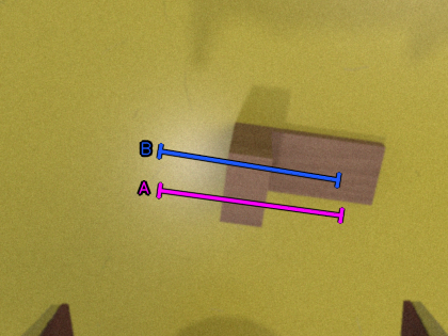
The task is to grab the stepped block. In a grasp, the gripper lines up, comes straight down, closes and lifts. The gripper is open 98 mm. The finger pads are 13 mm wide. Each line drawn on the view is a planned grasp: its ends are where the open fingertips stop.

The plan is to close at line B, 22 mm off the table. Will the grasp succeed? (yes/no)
yes
